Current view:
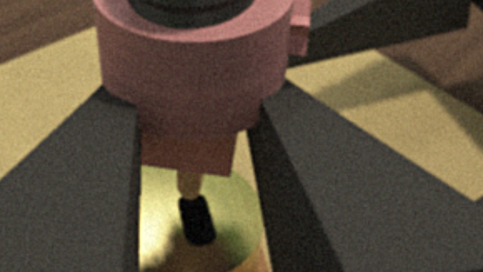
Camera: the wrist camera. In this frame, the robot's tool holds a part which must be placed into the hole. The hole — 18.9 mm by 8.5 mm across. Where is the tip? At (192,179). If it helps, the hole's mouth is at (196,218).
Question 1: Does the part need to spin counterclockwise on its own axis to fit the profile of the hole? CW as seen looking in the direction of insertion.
yes

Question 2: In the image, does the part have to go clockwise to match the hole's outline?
No.

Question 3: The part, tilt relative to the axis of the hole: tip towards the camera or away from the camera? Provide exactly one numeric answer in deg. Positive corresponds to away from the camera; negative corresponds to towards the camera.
0

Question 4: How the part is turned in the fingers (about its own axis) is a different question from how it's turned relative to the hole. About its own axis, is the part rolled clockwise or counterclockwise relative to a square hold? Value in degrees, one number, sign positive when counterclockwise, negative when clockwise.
-13

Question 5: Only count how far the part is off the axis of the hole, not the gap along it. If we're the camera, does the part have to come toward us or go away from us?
toward us
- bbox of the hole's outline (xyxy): [177, 192, 216, 246]
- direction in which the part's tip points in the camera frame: [0.02, 0.84, 0.55]
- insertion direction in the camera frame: [0.02, 0.84, 0.55]

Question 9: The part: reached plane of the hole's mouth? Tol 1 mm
no
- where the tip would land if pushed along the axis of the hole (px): (192,207)
